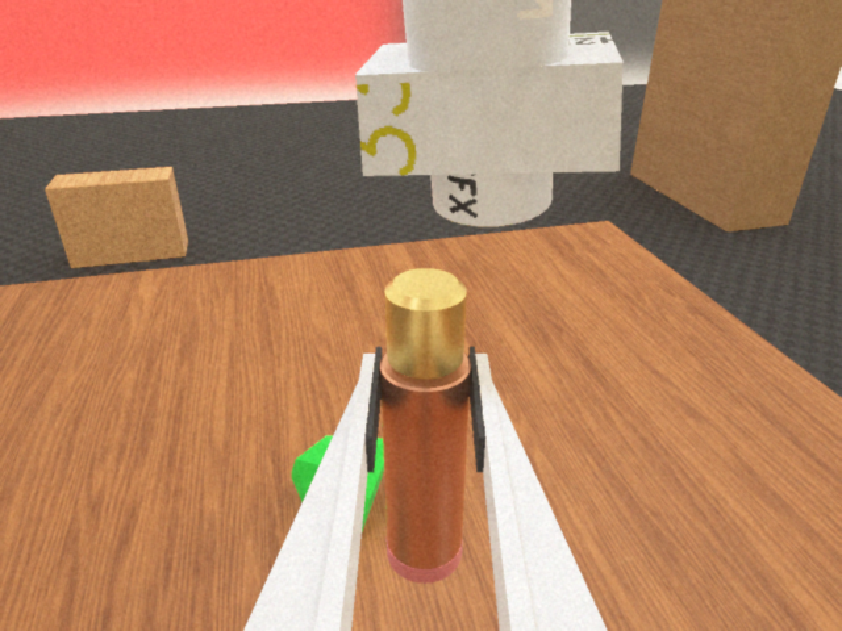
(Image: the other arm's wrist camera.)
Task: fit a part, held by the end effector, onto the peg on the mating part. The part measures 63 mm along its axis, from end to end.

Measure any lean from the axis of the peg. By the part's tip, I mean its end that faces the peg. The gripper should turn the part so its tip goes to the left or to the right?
So the tip goes to the left.

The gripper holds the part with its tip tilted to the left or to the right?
The tip is tilted to the right.

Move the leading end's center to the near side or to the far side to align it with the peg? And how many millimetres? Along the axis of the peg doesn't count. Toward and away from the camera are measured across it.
10.6 mm to the near side

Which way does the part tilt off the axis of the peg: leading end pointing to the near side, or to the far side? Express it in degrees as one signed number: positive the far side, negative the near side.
5

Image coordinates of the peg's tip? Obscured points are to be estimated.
(425, 283)

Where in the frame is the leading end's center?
(491, 199)

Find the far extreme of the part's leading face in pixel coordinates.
(489, 176)

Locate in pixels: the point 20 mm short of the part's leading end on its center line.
(490, 118)

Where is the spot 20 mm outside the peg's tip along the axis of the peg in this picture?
(426, 205)

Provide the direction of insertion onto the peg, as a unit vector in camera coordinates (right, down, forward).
[0.00, 0.87, 0.49]

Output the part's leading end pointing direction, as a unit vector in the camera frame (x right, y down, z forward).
[0.08, 0.82, 0.56]

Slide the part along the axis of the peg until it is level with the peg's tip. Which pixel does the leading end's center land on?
(487, 266)
